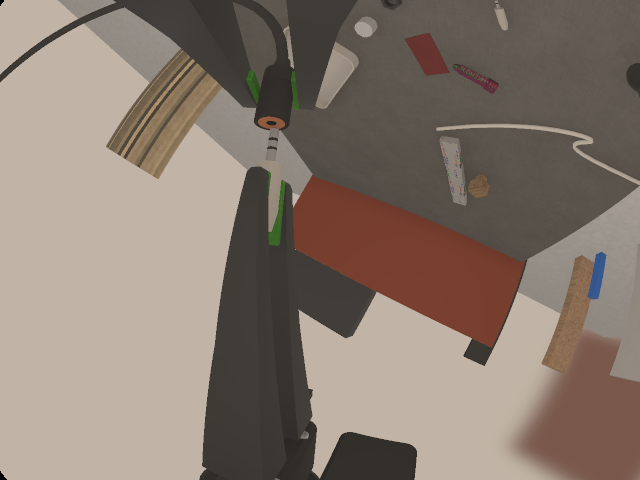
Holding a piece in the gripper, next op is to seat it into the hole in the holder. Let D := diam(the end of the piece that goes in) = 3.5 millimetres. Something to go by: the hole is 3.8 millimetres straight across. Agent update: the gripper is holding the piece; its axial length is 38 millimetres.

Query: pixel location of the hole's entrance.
[271, 123]

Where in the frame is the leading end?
[274, 128]

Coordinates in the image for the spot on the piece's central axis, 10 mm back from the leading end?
[271, 153]

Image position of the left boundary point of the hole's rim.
[266, 122]

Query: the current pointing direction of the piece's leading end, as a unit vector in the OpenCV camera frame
[0.08, -1.00, 0.01]

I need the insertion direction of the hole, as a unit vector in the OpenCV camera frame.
[0.07, -1.00, 0.02]

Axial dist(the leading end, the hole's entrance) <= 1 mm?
Yes

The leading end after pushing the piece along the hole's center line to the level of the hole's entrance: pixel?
[275, 127]

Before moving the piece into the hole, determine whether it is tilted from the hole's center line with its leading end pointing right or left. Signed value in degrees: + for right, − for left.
0.2

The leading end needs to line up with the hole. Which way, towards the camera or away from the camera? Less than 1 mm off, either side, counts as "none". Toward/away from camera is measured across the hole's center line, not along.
Towards

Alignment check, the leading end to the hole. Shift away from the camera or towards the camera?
Towards

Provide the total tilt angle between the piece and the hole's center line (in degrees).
0.9
